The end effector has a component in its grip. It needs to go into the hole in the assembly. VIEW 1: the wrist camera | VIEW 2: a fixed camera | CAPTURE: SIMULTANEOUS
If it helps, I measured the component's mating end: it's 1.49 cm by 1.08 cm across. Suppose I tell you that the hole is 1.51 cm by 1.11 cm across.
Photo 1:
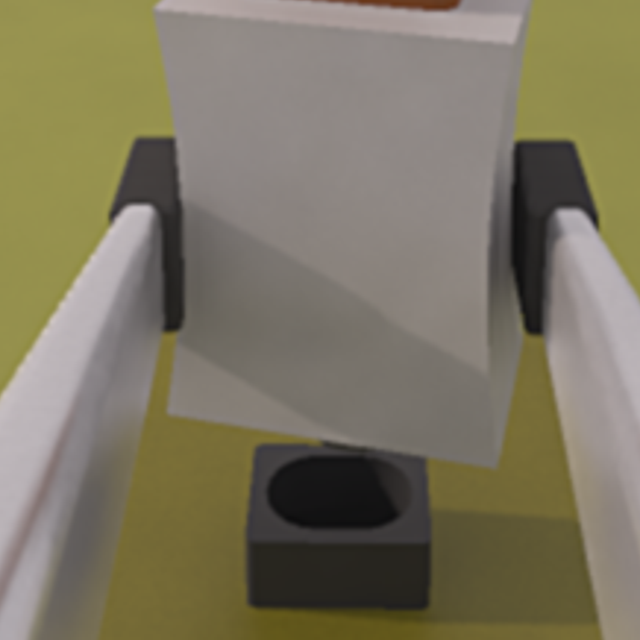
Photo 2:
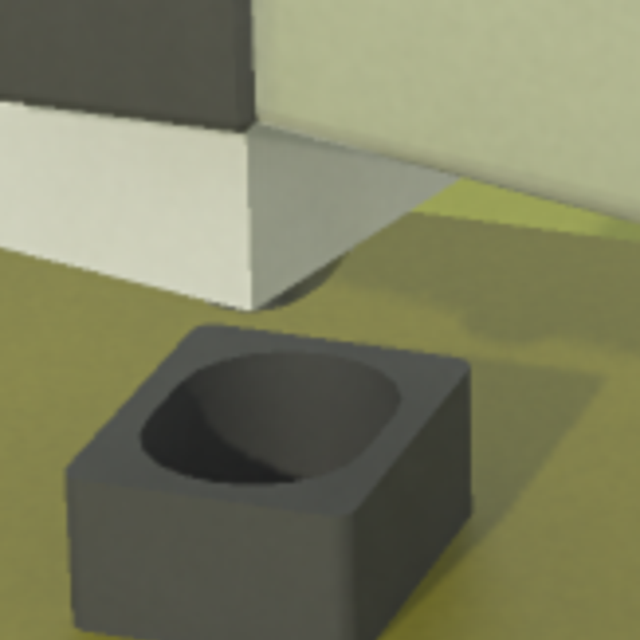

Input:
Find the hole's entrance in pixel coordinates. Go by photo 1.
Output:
[339, 491]
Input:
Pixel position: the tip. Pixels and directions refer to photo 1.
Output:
[351, 434]
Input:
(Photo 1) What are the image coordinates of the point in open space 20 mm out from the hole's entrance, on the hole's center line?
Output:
[340, 321]
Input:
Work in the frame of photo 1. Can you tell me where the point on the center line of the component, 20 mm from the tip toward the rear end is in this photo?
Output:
[353, 261]
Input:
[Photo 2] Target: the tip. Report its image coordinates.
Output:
[263, 281]
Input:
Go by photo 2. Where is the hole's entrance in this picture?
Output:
[271, 416]
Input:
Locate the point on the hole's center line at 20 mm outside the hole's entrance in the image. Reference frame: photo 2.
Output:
[257, 21]
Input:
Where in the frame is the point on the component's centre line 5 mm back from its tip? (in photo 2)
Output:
[260, 183]
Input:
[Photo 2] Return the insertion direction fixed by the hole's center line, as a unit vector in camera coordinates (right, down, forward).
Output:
[-0.03, 0.85, 0.52]
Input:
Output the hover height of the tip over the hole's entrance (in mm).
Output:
6.4
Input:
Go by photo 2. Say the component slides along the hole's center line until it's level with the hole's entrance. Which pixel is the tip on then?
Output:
[267, 404]
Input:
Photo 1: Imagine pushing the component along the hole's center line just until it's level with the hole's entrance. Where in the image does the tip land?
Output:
[351, 486]
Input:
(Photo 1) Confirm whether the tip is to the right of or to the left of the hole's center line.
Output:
Right
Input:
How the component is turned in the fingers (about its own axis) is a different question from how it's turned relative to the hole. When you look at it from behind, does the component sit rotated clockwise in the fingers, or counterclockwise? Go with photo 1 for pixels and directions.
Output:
clockwise
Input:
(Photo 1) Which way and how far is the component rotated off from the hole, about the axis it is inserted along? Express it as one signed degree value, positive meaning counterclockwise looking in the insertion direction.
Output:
-13°
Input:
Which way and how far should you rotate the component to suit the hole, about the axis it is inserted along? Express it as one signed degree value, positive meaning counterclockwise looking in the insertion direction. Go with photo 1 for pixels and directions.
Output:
+13°
